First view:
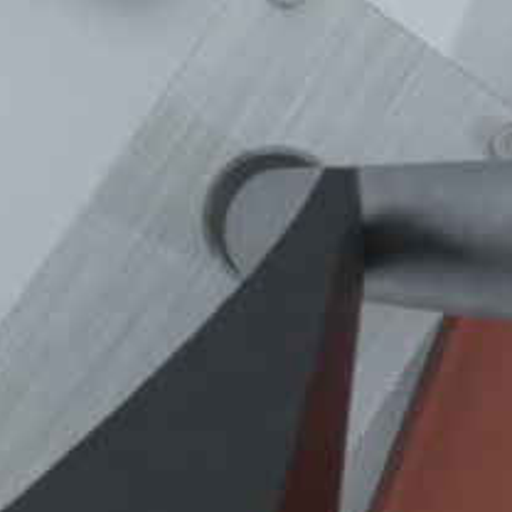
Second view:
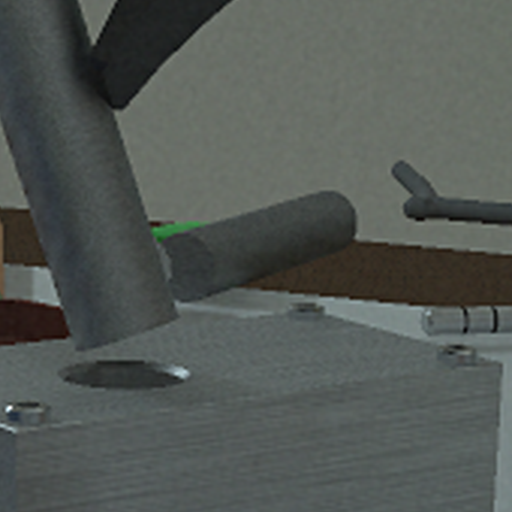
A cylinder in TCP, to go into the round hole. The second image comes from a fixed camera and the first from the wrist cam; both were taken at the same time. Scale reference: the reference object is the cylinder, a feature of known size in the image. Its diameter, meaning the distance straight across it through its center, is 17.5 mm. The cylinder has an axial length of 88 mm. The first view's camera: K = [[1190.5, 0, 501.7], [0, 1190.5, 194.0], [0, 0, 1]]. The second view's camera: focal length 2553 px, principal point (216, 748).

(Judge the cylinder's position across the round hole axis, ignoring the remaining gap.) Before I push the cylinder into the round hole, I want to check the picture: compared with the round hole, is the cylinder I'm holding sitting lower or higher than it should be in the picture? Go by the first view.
lower

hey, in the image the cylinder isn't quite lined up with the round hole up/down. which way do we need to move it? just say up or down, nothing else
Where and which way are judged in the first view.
up

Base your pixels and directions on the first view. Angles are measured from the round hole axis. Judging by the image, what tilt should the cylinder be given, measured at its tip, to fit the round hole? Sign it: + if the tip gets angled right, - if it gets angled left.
20°

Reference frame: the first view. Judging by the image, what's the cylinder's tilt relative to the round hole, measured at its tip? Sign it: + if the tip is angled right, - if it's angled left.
-20°

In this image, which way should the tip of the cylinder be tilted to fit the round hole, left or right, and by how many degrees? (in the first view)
Right, 20 degrees
